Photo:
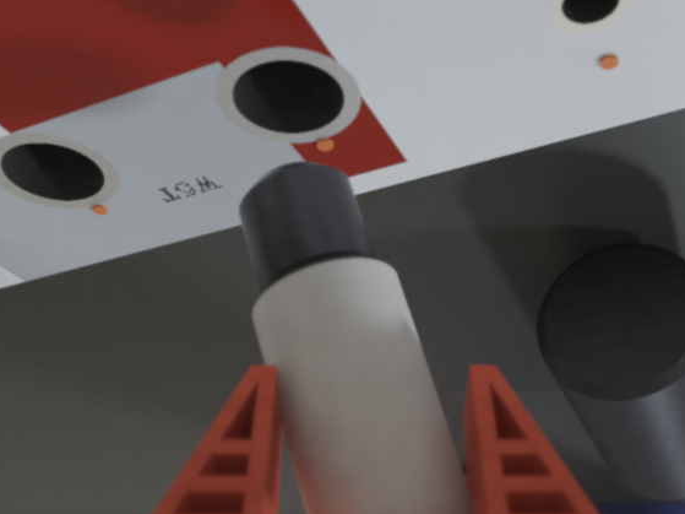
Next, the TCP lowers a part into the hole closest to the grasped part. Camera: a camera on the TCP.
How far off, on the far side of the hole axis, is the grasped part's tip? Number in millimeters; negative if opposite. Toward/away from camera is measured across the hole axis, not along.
-3
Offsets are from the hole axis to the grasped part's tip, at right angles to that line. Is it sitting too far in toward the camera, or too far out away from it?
Too far in toward the camera
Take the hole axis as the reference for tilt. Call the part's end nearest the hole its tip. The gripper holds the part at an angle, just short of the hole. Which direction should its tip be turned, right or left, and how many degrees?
Right, 16 degrees
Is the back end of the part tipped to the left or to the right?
right
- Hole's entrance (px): (288,98)
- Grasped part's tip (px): (291,187)
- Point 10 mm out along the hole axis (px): (286,173)
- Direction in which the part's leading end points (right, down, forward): [-0.28, -0.91, 0.32]
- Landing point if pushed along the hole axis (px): (294,83)
